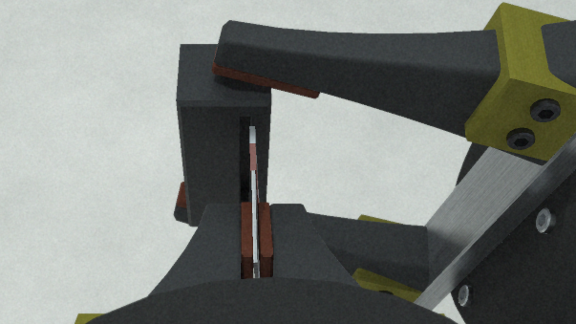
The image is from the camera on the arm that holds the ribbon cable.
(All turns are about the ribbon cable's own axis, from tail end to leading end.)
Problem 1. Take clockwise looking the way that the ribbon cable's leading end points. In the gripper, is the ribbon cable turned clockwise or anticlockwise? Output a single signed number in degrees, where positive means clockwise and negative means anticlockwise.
-3
